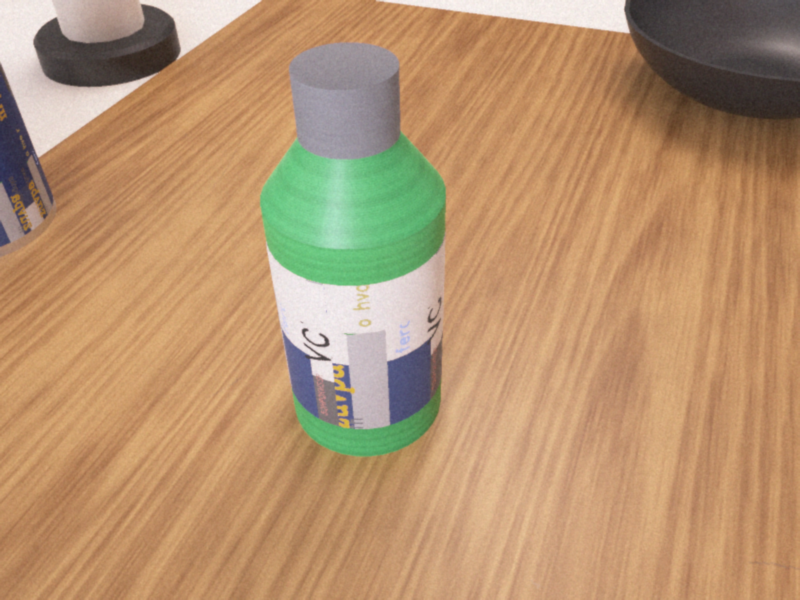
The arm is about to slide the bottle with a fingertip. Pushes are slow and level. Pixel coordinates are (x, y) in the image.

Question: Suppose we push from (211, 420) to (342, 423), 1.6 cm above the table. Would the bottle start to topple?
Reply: No.
